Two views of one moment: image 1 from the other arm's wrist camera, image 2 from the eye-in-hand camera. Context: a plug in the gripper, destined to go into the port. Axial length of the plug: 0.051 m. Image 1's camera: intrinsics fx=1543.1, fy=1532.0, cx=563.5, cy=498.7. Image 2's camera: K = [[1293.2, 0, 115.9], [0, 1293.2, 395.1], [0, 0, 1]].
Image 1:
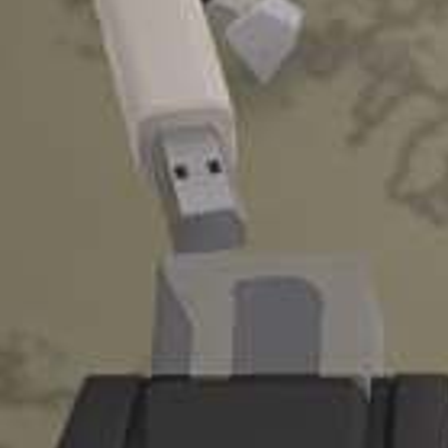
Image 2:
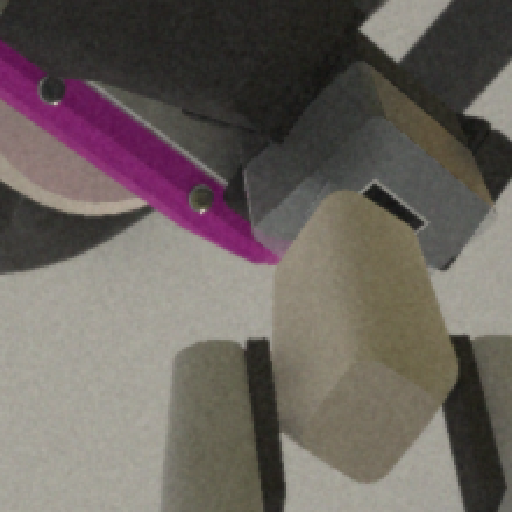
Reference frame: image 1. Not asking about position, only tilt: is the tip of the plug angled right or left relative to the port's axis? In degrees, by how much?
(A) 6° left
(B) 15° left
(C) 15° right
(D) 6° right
C

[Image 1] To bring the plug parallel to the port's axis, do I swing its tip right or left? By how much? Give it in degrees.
15° left

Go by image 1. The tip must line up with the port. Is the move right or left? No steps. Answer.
right

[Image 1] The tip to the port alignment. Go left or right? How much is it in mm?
7 mm right

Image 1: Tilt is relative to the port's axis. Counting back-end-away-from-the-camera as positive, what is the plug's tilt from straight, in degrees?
12 degrees

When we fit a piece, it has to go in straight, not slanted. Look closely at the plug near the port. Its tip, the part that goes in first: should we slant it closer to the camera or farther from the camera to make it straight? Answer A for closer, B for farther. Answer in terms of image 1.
B

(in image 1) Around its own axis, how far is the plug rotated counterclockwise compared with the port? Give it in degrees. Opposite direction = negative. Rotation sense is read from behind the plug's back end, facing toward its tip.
10
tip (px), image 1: (210, 232)
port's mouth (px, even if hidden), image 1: (276, 294)
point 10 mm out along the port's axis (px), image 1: (279, 210)
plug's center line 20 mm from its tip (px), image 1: (172, 93)
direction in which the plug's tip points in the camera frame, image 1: [0.31, 0.86, -0.41]
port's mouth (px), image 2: (374, 225)
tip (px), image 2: (339, 227)
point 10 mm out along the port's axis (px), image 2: (389, 276)
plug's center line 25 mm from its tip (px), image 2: (350, 303)
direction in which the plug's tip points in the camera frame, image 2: [0.12, -0.39, 0.91]
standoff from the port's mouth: 7 mm
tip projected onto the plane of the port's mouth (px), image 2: (330, 190)
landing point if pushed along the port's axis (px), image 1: (207, 295)
